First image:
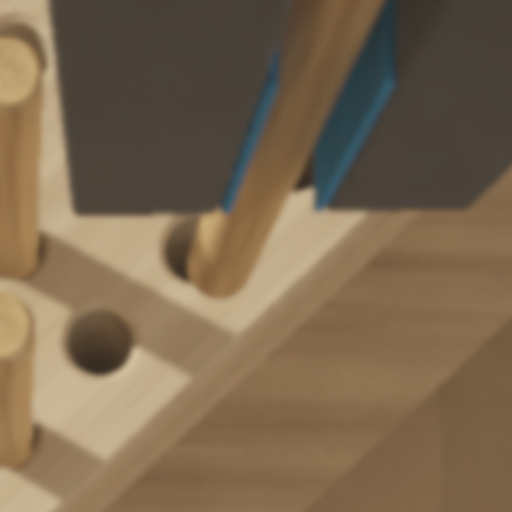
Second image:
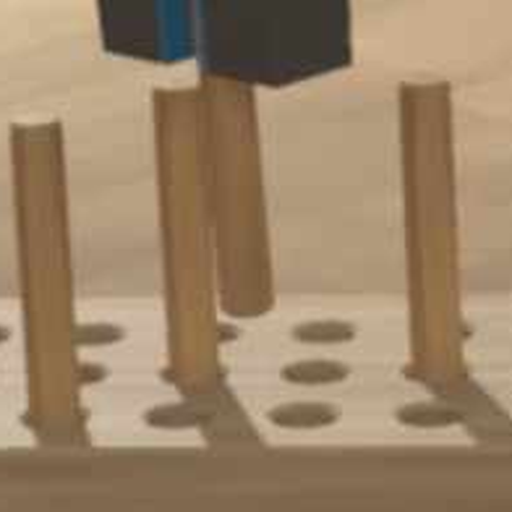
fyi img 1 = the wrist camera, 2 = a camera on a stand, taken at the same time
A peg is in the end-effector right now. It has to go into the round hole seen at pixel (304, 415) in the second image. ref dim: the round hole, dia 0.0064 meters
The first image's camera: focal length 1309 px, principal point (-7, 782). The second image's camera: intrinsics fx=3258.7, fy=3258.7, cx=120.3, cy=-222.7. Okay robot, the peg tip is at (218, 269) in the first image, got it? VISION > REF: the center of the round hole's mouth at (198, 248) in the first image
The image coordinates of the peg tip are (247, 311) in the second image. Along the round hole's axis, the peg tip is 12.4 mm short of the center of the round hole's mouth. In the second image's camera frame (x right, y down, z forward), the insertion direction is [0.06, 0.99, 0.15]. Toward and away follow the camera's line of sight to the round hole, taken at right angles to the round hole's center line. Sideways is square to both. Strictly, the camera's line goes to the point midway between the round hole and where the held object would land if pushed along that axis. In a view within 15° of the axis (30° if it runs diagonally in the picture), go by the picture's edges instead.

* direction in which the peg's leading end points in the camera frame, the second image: [0.10, 0.98, 0.16]
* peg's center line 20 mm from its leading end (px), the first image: (258, 172)
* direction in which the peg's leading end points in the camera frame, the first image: [0.04, -0.05, 1.00]
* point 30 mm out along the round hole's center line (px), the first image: (256, 85)
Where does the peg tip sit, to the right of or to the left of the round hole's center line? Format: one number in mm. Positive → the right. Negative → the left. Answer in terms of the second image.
-5.0
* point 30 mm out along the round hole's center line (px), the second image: (288, 122)
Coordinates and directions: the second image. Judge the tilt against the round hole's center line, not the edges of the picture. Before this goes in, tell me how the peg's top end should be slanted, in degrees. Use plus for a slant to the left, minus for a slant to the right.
-2.0°
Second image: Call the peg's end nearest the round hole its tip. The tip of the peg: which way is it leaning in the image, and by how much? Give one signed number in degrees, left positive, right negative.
-2.0°
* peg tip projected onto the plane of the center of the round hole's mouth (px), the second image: (254, 432)
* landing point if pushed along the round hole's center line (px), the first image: (198, 318)
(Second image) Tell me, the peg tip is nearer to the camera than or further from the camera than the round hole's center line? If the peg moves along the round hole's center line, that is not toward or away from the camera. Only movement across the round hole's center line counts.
nearer
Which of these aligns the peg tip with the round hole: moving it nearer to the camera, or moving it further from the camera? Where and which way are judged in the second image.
further
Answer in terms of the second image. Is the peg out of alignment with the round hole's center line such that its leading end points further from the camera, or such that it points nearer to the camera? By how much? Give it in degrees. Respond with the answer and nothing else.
0.5° further
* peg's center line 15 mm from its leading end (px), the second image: (234, 163)
